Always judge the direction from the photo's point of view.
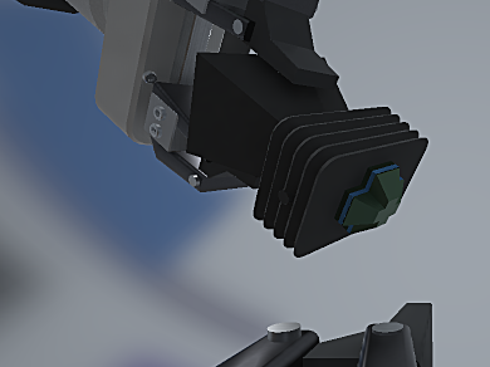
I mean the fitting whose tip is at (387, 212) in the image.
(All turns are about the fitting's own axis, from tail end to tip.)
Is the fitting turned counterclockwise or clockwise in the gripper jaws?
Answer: counterclockwise
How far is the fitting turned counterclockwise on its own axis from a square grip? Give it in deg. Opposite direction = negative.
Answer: 9
